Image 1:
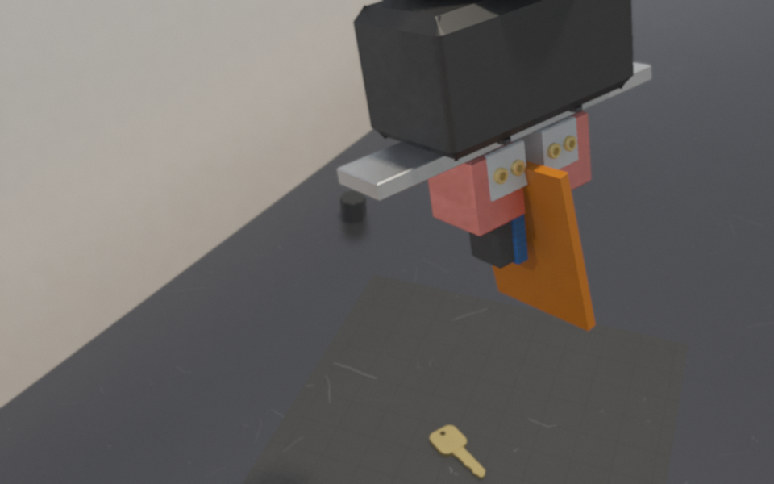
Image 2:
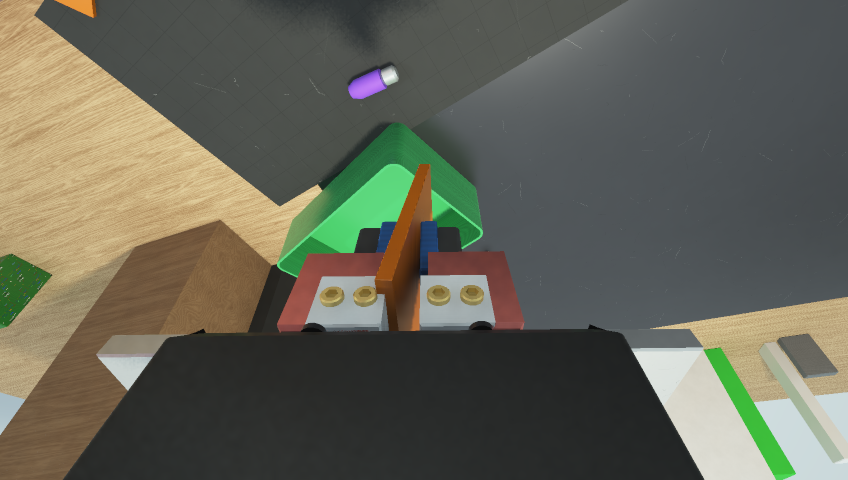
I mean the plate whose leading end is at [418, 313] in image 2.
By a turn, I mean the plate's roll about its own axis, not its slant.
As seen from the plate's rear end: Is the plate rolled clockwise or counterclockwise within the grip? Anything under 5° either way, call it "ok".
clockwise
